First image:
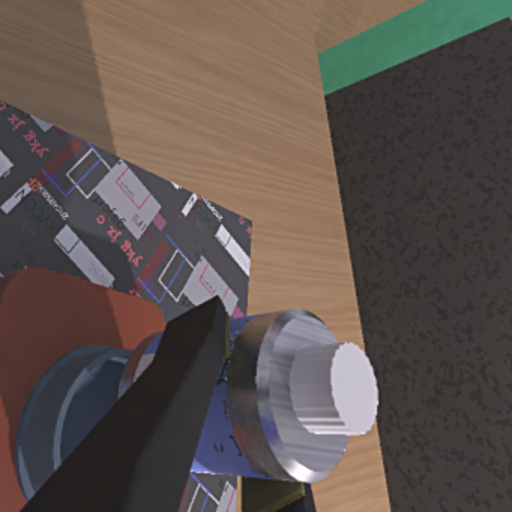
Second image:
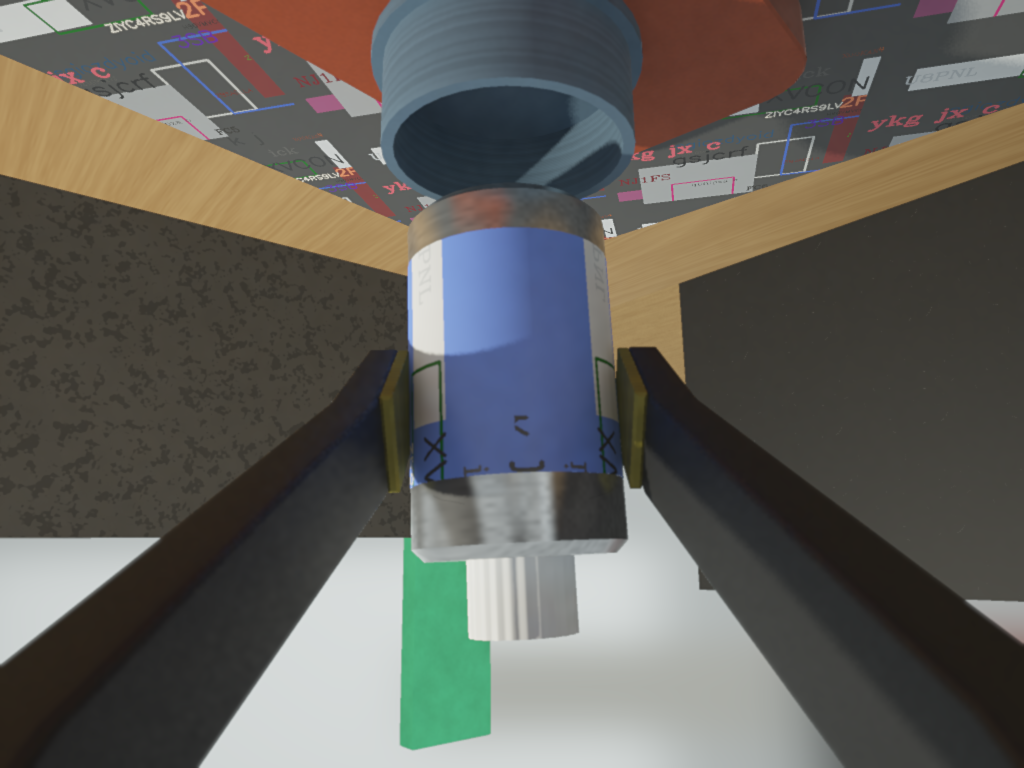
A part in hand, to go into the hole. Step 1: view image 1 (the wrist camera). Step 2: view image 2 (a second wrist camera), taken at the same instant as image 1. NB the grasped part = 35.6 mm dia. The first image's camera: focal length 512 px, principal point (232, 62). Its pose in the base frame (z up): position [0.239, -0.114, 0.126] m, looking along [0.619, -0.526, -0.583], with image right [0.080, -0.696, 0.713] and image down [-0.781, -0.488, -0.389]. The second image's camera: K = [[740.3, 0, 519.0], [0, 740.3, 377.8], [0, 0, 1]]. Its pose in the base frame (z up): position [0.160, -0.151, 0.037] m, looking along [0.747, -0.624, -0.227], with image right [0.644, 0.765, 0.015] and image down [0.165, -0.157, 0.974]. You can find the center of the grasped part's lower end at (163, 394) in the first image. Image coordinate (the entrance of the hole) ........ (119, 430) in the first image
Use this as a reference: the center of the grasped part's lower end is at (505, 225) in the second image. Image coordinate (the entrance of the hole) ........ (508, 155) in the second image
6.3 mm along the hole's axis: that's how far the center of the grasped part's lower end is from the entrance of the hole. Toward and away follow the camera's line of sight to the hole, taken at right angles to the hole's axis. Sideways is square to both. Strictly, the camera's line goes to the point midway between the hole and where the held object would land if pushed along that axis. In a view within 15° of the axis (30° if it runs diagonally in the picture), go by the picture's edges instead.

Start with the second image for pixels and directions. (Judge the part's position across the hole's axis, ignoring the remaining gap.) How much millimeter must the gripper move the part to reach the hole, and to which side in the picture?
0.7 mm to the right
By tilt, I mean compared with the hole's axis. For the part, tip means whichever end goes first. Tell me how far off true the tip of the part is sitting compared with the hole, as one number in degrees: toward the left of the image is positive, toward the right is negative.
2°
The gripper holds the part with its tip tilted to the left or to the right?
The tip is tilted to the left.
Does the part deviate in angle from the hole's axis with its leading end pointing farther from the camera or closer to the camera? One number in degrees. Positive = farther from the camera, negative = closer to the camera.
1
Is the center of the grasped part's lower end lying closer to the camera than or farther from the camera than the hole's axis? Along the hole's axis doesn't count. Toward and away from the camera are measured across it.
Farther
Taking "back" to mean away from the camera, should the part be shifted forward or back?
forward
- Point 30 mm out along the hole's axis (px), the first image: (186, 433)
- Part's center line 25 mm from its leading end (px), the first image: (217, 392)
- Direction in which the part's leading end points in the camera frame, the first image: [-0.69, 0.41, 0.60]
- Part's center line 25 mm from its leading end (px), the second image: (511, 356)
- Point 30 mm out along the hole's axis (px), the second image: (510, 326)
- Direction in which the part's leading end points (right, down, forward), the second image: [-0.05, -0.97, 0.24]
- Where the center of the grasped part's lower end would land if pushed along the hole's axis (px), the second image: (504, 194)
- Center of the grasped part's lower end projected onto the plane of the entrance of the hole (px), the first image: (150, 394)
